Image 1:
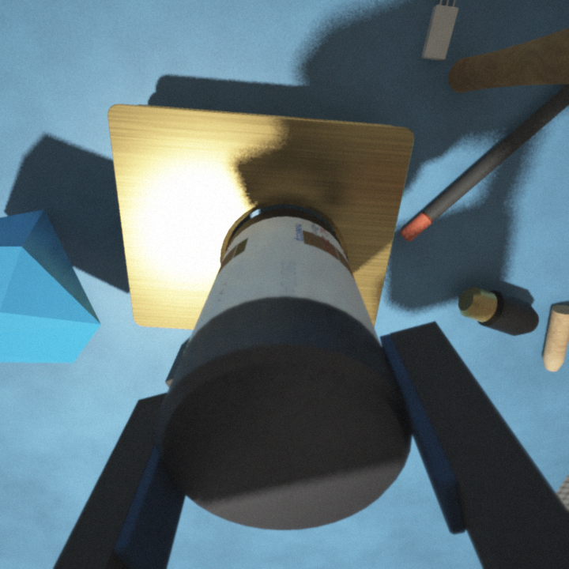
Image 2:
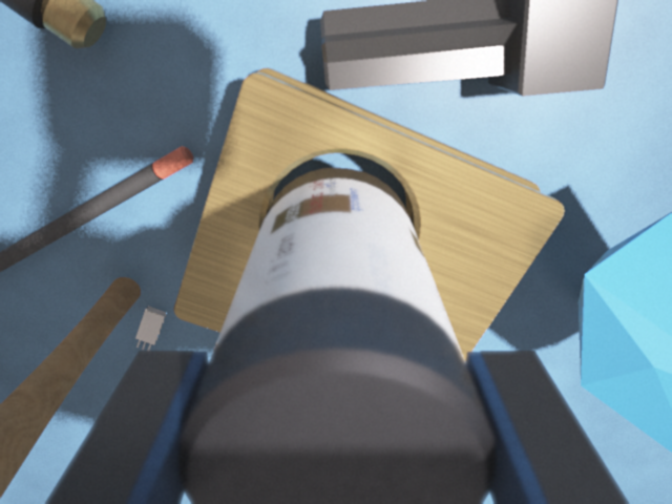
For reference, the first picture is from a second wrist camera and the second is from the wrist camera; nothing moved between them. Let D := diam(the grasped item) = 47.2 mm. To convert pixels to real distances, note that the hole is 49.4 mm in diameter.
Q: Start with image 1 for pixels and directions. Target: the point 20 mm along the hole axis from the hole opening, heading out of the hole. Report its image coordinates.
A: (283,285)

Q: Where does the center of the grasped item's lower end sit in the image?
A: (285,265)

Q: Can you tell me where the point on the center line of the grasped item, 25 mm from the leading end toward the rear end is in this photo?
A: (284,293)

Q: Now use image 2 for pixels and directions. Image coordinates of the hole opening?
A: (339,229)

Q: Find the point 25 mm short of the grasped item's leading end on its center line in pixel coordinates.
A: (337,275)

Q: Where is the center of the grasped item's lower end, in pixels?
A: (337,237)

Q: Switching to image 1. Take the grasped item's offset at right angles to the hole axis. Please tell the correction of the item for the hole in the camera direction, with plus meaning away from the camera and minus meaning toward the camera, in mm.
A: +1.4 mm

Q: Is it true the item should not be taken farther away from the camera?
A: No

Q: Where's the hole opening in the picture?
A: (283,264)

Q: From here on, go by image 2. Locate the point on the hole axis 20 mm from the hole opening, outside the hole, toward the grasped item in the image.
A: (340,256)

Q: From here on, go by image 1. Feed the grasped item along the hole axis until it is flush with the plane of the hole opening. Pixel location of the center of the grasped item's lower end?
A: (285,261)

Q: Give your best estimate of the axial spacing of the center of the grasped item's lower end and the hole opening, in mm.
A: 4.1

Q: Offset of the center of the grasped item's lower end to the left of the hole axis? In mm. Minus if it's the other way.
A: -0.5

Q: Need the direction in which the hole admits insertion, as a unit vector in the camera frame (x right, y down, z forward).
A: [0.00, -0.43, 0.90]

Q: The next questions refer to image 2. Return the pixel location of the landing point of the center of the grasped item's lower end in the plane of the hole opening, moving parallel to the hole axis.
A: (337,232)
